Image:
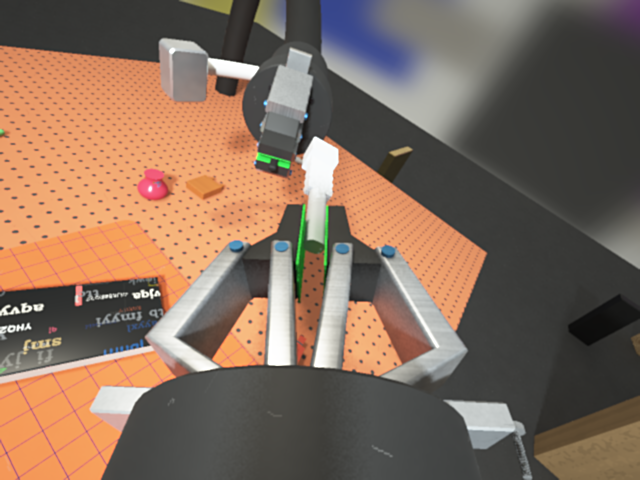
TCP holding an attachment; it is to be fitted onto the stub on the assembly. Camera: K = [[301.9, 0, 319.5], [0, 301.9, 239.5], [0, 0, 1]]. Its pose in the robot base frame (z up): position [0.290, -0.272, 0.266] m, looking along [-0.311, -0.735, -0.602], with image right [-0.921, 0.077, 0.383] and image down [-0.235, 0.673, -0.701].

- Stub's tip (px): [271, 169]
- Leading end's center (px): [320, 152]
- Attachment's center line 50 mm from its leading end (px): [317, 204]
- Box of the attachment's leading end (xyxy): [303, 136, 338, 168]
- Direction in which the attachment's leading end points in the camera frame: [0.04, -0.68, 0.73]
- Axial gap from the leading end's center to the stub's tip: 0.003 m
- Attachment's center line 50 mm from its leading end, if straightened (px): [317, 204]
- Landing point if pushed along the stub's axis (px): [320, 150]
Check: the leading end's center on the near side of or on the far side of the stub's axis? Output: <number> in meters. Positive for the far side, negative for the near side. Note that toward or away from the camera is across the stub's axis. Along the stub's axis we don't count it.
-0.019
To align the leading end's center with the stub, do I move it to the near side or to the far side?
Far side
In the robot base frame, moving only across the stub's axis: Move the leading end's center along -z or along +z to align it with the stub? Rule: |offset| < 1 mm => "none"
-z
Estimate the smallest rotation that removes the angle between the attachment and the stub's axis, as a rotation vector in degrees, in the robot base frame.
[0, 0, 0]
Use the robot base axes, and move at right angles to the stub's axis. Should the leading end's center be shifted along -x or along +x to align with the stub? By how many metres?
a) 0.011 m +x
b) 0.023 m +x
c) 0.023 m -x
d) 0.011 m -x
b
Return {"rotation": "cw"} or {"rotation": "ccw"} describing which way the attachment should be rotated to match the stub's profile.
{"rotation": "ccw"}
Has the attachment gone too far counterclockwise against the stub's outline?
No
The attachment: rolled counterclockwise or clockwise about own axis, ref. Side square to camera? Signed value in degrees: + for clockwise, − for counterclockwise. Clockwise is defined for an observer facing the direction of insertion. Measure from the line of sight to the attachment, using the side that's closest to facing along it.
25.8
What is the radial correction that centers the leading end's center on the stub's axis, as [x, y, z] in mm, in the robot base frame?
[22.9, -3.6, -23.4]
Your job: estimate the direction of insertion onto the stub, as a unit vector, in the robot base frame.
[-0.10, -0.99, 0.06]
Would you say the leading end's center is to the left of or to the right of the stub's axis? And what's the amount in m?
Right, 0.027 m
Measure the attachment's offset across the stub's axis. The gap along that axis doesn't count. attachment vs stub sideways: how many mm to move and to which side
27 mm, left
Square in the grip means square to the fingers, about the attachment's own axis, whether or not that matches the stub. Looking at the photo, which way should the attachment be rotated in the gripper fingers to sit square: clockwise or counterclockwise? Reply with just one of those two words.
counterclockwise
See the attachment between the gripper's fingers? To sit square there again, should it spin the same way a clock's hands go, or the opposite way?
It should spin the opposite way to a clock's hands, by 28.7°.
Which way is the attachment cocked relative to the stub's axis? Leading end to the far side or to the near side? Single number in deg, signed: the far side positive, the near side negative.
0.0
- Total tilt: 0.0°
